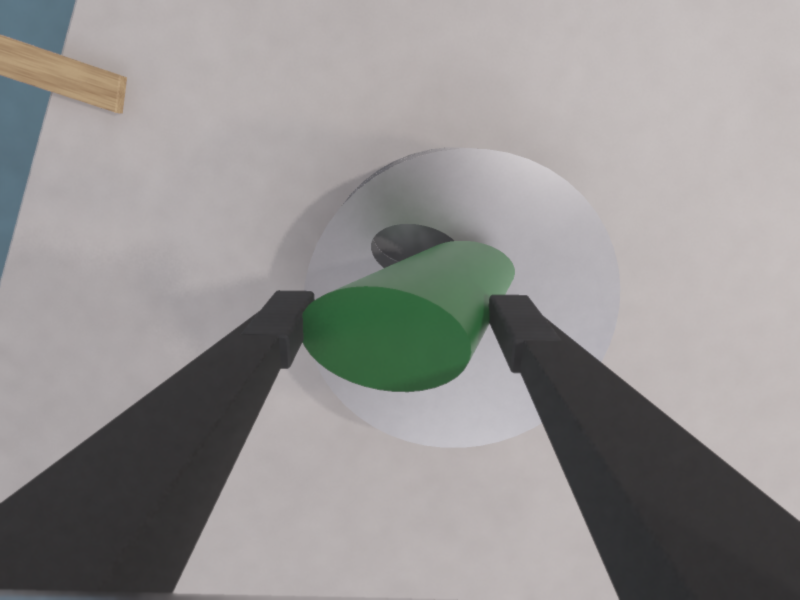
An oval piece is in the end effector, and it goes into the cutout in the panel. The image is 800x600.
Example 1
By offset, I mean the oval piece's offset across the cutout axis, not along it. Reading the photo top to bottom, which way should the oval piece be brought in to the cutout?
Toward the top

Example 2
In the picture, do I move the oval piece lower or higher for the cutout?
Move it higher in the picture.

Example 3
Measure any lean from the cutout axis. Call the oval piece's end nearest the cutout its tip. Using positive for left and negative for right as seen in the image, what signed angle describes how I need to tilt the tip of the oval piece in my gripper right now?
20°

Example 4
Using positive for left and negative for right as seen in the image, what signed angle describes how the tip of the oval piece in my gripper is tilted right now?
-20°

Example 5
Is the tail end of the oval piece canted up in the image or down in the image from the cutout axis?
up

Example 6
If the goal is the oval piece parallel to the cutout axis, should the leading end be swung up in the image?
yes

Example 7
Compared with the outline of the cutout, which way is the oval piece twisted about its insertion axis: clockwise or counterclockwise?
It's twisted counterclockwise.

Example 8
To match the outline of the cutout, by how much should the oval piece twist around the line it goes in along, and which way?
Clockwise, 12°.

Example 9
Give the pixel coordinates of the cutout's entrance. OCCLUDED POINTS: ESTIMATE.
(417, 253)

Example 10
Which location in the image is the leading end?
(465, 269)

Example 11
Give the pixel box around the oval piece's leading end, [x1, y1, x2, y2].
[419, 240, 514, 297]

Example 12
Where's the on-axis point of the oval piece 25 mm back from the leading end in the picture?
(452, 280)

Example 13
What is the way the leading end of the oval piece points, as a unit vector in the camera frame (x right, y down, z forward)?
[0.32, -0.22, 0.92]

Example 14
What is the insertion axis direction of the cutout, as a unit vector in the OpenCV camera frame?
[-0.02, -0.32, 0.95]

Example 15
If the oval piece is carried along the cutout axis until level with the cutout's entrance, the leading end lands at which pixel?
(460, 261)

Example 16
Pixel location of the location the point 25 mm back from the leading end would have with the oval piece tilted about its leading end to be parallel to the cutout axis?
(476, 287)
